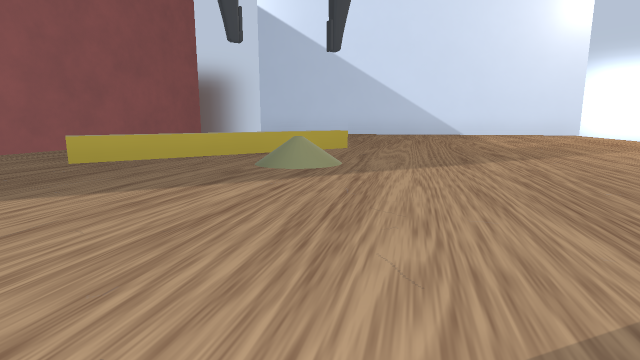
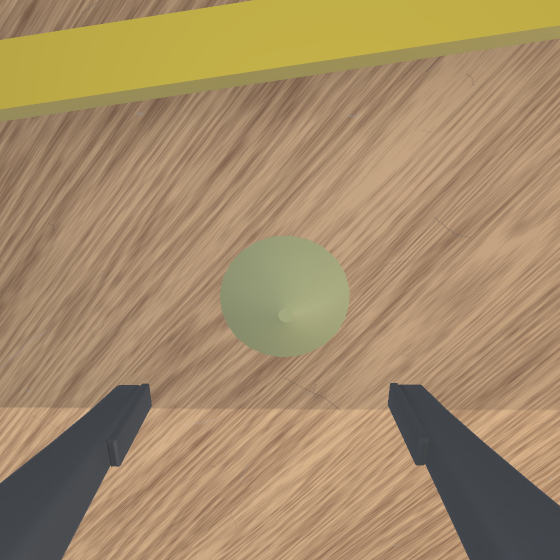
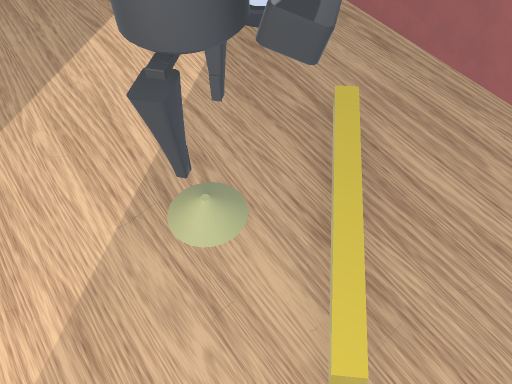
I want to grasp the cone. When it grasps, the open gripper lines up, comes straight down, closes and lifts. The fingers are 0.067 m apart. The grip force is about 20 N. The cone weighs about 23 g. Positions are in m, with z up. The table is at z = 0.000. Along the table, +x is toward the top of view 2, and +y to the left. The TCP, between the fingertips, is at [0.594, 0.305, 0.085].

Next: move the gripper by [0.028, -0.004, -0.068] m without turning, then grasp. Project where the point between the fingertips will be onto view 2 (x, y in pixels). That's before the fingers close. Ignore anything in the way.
[281, 244]

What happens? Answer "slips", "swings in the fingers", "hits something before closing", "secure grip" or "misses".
misses

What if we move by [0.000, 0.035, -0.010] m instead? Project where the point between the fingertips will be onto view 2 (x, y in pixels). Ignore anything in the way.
[158, 373]
